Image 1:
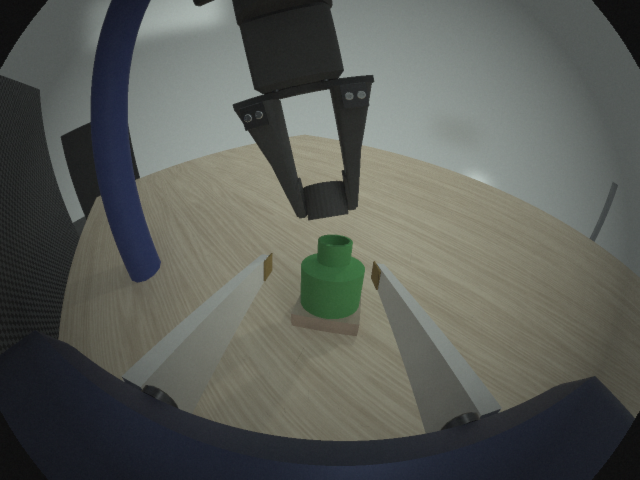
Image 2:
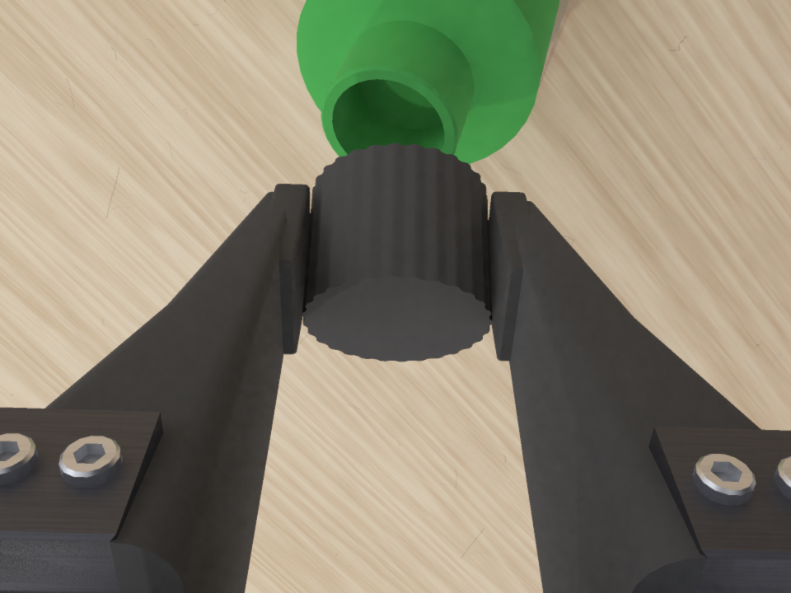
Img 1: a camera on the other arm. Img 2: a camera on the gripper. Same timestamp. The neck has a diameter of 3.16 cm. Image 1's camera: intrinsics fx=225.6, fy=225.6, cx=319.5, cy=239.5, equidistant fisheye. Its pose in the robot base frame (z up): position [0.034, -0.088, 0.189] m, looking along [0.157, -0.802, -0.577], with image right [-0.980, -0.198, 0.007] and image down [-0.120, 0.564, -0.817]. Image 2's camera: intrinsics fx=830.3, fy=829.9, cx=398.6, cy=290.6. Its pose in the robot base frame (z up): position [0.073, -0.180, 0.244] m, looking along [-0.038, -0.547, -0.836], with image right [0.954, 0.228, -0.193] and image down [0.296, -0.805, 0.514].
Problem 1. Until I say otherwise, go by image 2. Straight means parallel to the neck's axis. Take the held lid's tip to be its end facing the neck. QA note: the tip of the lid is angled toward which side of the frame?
Left
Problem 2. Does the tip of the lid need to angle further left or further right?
Further right
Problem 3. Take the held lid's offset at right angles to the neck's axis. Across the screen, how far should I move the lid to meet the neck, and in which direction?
8.0 mm to the left
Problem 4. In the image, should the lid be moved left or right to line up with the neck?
Left
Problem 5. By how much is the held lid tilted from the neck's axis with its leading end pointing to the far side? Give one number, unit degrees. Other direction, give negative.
-10
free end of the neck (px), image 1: [335, 239]
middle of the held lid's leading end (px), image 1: [328, 217]
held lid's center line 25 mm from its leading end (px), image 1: [323, 189]
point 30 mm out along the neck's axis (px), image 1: [338, 207]
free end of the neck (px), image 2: [387, 130]
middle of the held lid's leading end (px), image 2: [399, 198]
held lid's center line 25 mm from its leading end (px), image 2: [397, 306]
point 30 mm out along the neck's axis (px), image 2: [349, 217]
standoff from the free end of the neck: 20.1 mm
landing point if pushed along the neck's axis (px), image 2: [421, 141]
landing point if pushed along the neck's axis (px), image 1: [326, 238]
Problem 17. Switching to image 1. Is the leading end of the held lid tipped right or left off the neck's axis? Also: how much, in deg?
right, 14°
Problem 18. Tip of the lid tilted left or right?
Right
